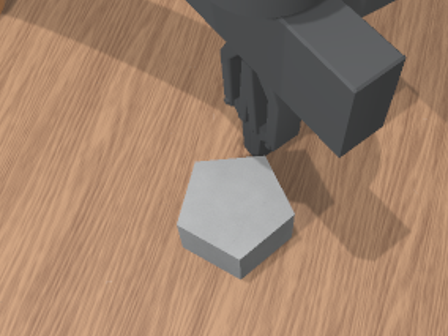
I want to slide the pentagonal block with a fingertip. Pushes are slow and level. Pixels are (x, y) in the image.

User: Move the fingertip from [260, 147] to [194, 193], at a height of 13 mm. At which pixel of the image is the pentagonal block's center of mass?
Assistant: [235, 214]

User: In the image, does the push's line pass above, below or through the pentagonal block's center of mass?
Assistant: Above it

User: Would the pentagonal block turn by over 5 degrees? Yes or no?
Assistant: Yes
